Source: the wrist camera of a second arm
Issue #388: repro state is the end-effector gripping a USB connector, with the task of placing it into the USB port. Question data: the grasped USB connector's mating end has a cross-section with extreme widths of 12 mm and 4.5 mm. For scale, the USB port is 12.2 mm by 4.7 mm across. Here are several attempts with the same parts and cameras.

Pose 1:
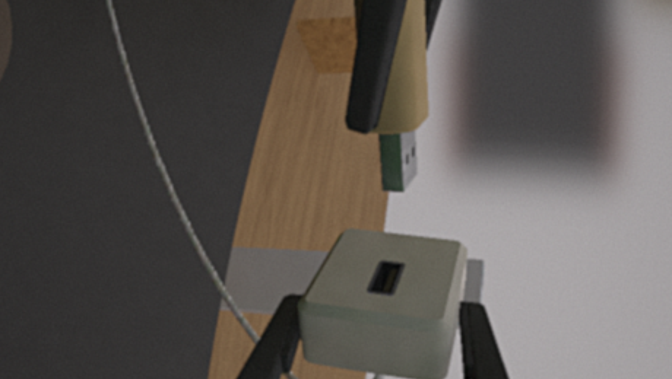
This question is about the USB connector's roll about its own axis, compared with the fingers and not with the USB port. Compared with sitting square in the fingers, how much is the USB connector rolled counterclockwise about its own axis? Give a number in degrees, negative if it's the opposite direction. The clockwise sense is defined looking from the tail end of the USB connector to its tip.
4

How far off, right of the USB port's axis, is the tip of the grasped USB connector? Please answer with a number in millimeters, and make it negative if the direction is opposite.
3

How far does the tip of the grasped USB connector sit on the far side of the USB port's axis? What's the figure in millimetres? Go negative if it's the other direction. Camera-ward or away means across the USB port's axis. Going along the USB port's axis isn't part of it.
-4

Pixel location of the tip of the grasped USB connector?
[400, 182]

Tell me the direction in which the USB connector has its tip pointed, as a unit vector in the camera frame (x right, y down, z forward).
[0.05, 0.89, 0.45]

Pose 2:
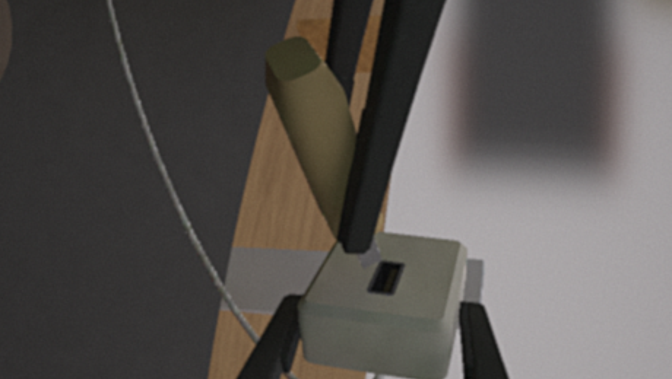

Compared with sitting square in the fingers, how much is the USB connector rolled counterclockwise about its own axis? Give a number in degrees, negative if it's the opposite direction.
2

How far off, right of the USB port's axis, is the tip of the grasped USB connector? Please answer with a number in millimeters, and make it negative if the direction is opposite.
-5

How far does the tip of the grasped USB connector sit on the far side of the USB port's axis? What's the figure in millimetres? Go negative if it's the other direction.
0

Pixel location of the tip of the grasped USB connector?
[362, 245]

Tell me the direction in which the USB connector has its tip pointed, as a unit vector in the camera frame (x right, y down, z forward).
[0.16, 0.54, 0.82]

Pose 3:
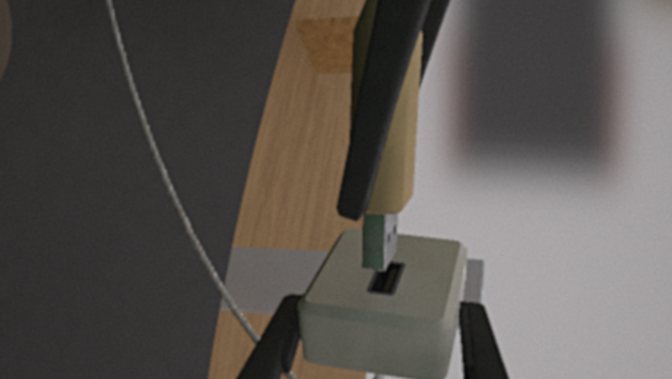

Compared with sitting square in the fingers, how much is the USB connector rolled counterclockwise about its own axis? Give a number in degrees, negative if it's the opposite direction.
0

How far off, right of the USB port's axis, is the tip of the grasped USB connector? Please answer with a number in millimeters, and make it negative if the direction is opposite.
-1

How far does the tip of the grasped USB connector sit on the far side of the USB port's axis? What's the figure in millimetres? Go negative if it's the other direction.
-11

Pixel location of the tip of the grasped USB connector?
[379, 259]

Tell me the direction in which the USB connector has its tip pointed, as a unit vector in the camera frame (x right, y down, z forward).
[-0.05, 0.92, 0.39]

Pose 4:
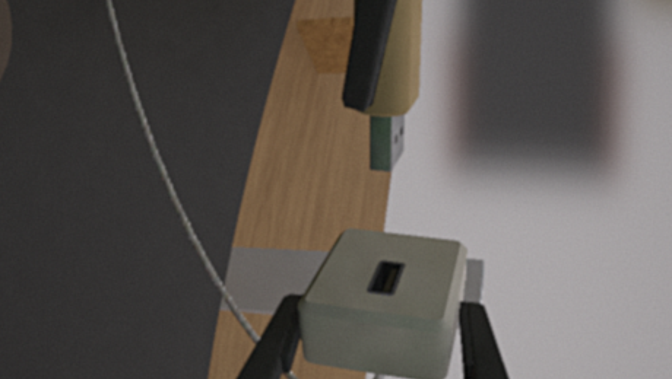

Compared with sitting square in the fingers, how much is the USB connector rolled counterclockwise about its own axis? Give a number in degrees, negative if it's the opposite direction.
0

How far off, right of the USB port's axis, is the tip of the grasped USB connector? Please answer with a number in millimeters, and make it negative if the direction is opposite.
0

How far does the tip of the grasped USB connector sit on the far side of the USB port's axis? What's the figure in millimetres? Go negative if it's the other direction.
0

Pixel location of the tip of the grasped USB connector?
[387, 160]

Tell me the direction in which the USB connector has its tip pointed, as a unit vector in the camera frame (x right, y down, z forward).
[-0.03, 0.84, 0.54]

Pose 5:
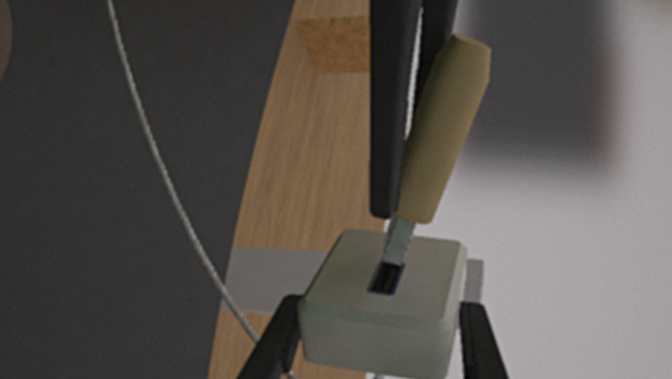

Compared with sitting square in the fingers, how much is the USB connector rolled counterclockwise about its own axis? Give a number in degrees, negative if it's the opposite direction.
14

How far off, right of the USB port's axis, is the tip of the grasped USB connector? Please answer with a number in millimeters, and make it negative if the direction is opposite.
1

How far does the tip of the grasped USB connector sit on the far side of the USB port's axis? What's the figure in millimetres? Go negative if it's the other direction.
4

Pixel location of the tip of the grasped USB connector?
[392, 250]

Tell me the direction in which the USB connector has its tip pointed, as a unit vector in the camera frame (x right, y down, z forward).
[-0.32, 0.82, 0.48]
